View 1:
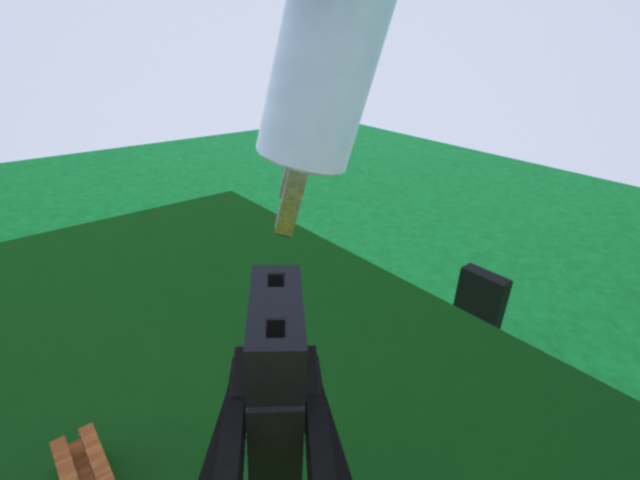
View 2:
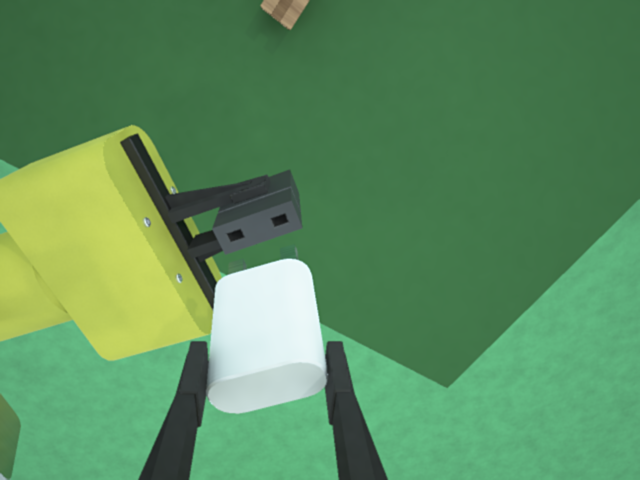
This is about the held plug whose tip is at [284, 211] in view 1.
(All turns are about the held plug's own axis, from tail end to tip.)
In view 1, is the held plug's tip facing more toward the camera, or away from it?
Away
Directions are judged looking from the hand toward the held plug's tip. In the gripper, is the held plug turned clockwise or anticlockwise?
Anticlockwise
